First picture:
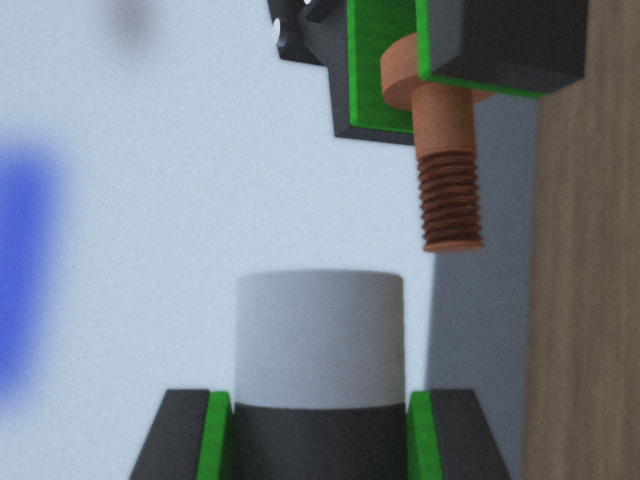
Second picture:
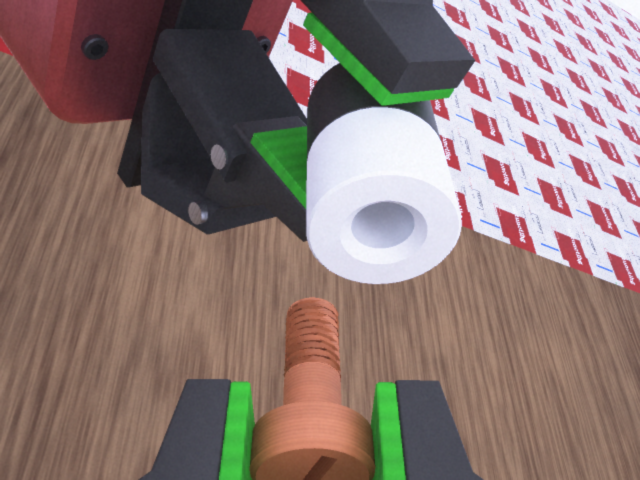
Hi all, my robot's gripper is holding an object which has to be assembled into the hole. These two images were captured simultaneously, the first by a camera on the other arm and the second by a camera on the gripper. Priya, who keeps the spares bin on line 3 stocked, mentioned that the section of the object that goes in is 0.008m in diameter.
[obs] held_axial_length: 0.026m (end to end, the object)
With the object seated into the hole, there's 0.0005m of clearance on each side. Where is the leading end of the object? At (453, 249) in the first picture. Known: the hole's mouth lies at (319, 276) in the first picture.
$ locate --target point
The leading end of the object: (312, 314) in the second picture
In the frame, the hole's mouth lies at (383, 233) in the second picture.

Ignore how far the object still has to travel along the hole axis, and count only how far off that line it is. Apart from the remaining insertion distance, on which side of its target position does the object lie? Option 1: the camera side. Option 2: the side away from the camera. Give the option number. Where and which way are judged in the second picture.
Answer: 2
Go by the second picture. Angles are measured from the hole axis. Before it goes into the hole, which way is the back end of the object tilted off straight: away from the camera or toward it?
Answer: The back end is tilted 3° toward the camera.
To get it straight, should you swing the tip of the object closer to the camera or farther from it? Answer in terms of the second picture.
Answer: closer
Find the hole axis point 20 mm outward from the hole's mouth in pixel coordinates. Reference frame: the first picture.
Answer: (319, 129)
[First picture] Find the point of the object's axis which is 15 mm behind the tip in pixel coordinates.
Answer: (444, 134)
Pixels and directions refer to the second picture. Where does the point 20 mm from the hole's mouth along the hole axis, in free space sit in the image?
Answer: (398, 351)
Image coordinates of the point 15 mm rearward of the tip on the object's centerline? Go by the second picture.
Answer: (312, 398)
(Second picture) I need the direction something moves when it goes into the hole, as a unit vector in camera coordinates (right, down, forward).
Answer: [-0.01, -0.69, 0.72]
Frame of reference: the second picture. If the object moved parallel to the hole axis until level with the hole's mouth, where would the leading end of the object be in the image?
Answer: (312, 298)
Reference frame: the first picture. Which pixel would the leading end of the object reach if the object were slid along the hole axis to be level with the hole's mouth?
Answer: (453, 274)
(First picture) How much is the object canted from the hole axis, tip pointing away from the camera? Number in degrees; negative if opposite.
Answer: 2
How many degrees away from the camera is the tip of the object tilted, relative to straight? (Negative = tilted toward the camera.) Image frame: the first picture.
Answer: 2°
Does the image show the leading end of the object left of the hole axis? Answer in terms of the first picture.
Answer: no
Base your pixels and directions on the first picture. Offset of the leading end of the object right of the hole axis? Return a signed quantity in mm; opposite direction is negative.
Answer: 17.0
